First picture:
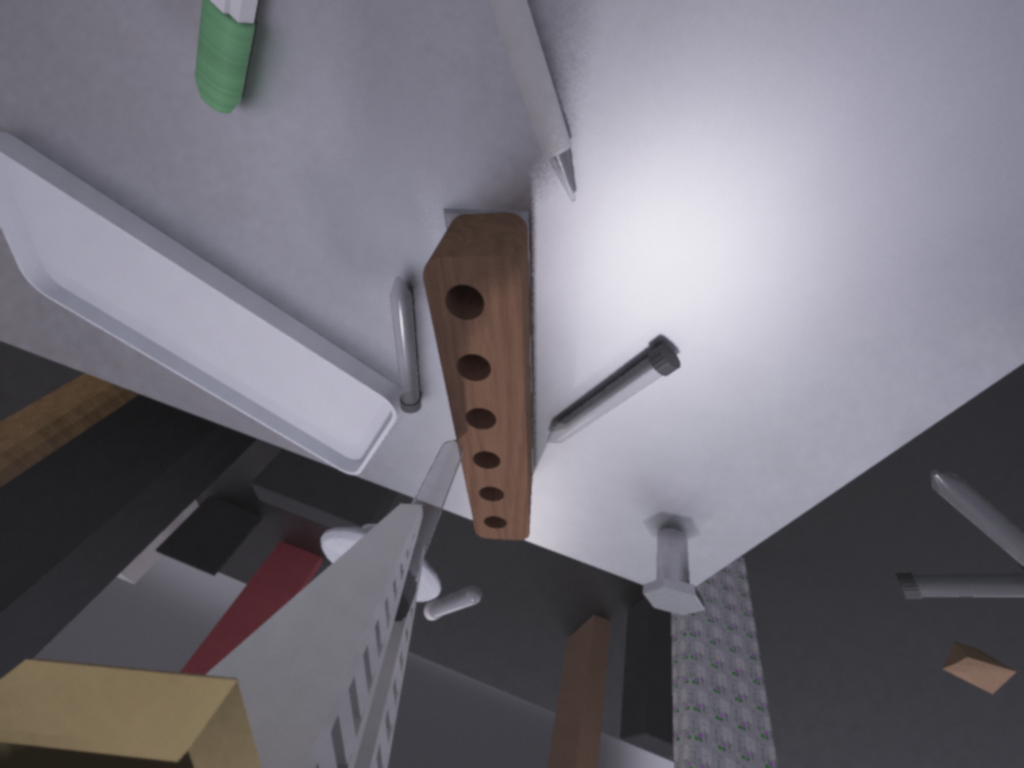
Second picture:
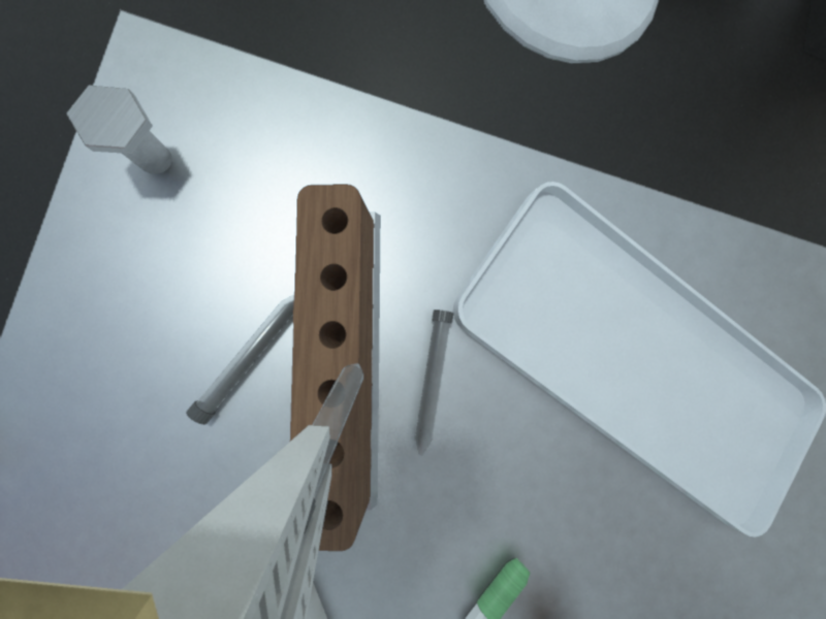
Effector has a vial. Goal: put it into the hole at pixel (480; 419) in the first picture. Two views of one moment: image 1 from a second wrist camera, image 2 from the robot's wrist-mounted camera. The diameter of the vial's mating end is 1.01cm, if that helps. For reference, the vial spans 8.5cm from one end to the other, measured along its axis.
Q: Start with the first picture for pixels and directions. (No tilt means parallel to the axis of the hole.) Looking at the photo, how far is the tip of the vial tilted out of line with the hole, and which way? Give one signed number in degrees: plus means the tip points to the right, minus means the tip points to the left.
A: 4°
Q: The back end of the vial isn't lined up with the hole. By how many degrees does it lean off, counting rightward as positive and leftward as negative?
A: -4°
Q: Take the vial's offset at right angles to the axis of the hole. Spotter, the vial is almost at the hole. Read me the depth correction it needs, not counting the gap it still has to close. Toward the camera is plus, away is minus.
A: +15.8 mm
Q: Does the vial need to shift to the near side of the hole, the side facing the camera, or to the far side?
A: near
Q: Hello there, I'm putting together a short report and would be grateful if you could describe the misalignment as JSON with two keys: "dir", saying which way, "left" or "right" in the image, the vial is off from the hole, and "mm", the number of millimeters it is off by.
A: {"dir": "left", "mm": 8.3}
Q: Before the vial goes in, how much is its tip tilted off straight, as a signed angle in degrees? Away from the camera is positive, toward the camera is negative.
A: +22°
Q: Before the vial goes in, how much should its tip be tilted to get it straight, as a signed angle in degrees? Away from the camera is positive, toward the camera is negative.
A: -22°
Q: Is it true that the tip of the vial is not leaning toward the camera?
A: Yes
